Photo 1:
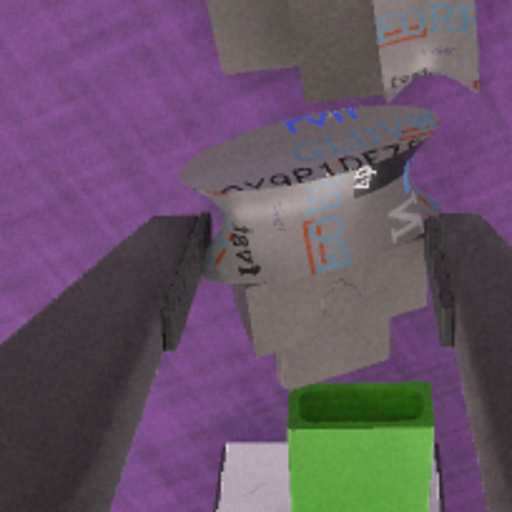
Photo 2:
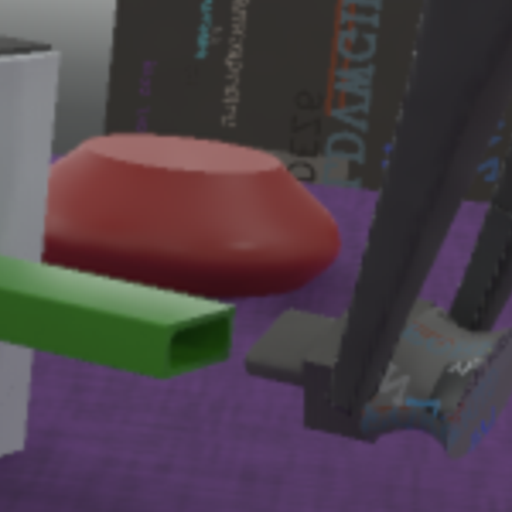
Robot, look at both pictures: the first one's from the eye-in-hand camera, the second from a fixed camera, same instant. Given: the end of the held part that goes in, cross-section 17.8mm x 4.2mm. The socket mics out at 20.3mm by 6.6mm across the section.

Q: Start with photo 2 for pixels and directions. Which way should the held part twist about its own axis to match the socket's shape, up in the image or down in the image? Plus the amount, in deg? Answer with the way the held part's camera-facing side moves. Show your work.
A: Across its leading end, its midline runs from [266, 331] to [267, 351]
Matched to the socket, that would run from [268, 329] to [265, 352]
So it's rolled about 19° down in the image
Final answer: Up, 19°

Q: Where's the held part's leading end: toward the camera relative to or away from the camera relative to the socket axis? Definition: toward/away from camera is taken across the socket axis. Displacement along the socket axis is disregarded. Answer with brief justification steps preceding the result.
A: Photo 2: leading end at [267, 341], socket at [199, 342]
Photo 1: leading end at [335, 366], socket at [360, 405]
Let g be the gap along the axis, d the offset away from photo 2's camera, and s the offset downward in photo 2
s ≈ -2.8 mm
In photo 2 it looks 11.0 mm out along the axis: 0.88 g + 0.47 d = 11.0
In photo 1 it looks -3.9 mm across the axis (right is positive): -0.97 d + 0.23 s = -3.9
Solving: g = 10.7 mm, d = 3.4 mm
Final answer: Away

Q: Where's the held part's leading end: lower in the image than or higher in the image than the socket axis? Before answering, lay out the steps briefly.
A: Leading end at [267, 341], socket at [199, 342]
Gap along the axis ≈ 10.7 mm
Pushed straight in, it lands at [212, 328]
Its miss has a component of 16.4 px up in the image
Scale that way ≈ 5.92 px/mm
Offset = 16.4 / 5.92 = 2.8 mm
Final answer: Higher

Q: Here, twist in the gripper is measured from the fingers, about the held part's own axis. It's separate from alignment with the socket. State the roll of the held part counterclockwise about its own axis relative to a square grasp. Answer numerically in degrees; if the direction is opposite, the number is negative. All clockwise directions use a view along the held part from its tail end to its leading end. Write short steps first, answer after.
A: Across its leading end, its midline runs from [266, 331] to [267, 351]
Square in the fingers, that would run from [268, 329] to [265, 352]
So it's rolled about 19° counterclockwise
Final answer: 19

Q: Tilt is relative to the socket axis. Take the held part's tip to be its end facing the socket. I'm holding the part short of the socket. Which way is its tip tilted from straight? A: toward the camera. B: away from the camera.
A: A

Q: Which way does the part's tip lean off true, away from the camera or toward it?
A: Toward
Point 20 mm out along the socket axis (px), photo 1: [361, 311]
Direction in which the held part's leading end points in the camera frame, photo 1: [0.04, 0.86, 0.51]
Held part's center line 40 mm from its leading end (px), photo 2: [489, 390]
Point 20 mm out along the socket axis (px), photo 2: [303, 366]
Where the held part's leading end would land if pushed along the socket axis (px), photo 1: [336, 414]

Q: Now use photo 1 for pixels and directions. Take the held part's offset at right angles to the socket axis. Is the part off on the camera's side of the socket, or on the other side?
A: the camera's side

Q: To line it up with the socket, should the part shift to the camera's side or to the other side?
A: the other side
